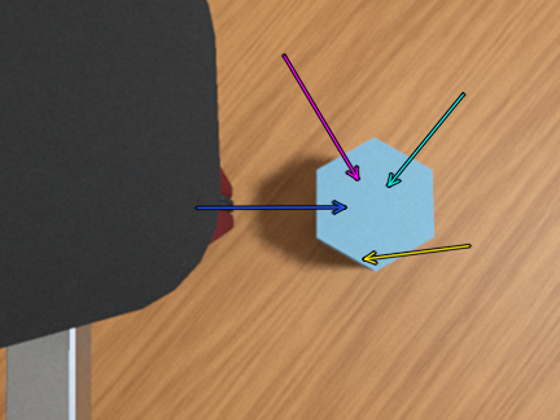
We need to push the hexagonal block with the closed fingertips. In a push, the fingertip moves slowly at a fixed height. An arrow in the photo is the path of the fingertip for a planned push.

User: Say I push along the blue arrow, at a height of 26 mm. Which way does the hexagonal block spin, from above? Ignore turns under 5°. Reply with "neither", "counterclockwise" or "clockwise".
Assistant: neither
